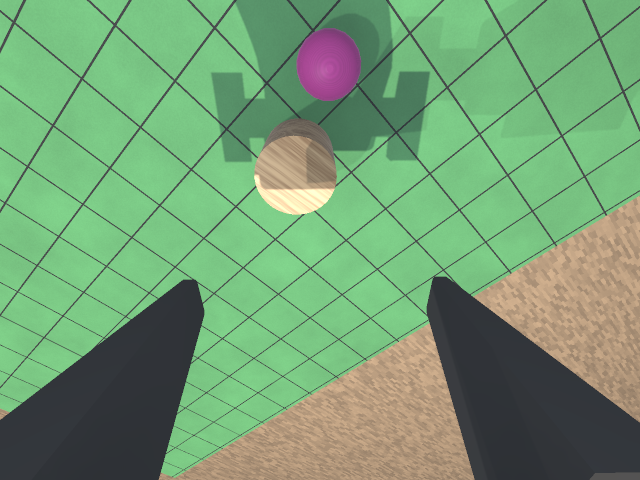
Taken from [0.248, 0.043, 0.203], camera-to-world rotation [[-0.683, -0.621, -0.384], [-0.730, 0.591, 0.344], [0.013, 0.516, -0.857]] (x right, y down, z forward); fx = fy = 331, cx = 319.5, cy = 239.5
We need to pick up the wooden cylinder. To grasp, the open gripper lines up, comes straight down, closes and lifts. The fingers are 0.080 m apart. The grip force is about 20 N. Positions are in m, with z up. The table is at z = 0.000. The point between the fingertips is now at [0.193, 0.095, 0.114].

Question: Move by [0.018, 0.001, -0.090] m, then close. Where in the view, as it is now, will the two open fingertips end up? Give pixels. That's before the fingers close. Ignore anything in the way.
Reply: [219, 173] and [362, 172]

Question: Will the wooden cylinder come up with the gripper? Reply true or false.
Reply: true

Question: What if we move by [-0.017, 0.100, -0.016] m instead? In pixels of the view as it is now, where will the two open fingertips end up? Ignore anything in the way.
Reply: [118, 397] and [274, 394]

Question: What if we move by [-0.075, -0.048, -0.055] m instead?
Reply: [403, 258] and [553, 256]

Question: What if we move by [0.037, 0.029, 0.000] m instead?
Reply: [57, 279] and [296, 276]

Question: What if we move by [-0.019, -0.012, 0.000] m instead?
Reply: [265, 308] and [486, 306]
